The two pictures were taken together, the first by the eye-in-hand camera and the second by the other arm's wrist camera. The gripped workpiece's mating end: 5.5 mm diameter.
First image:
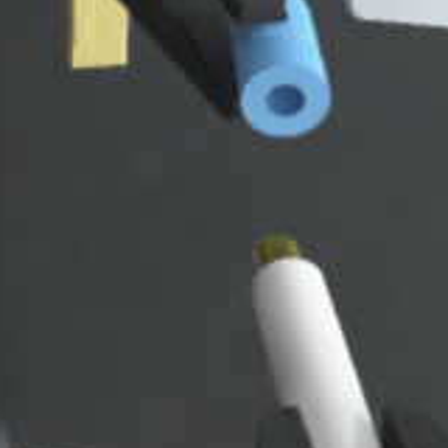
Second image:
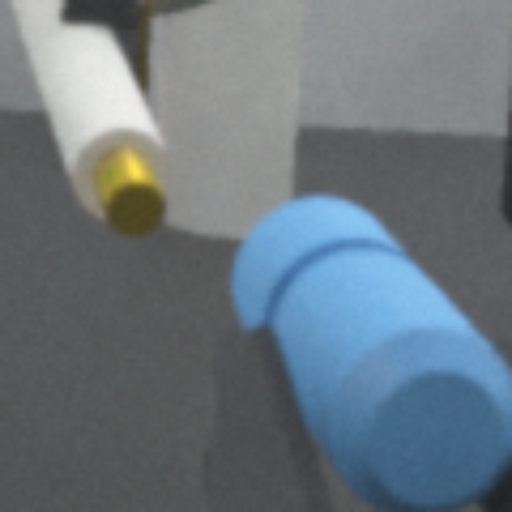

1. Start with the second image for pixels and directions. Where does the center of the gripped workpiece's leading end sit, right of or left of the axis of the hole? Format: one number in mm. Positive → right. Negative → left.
-8.8

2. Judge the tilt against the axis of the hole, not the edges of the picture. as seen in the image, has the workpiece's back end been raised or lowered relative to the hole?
it's been raised.

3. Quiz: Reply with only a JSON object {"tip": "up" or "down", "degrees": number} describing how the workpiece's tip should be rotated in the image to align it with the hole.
{"tip": "up", "degrees": 5}

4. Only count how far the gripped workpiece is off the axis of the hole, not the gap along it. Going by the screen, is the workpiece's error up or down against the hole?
The error is down on the screen.

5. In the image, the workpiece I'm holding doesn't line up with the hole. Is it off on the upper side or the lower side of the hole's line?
lower

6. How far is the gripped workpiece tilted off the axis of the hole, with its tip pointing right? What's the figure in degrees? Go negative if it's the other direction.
-2

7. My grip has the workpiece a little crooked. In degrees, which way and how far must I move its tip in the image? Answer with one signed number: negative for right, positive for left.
-2°
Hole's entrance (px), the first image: (285, 100)
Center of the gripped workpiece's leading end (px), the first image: (275, 250)
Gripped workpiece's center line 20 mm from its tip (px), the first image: (310, 364)
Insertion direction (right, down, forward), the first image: [0.07, -0.49, 0.87]
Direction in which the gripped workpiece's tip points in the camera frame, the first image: [-0.02, -0.46, 0.89]
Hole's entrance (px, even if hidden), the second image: (314, 278)
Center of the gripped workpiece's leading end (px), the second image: (136, 209)
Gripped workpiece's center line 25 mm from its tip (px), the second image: (90, 95)
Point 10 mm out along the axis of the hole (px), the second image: (275, 227)
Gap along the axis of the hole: 21.7 mm
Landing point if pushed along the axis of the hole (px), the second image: (199, 319)
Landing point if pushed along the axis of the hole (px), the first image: (258, 148)

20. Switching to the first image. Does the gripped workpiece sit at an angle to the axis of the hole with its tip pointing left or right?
Left

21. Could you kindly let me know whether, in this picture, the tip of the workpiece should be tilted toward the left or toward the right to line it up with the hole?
The tip should be tilted toward the right.
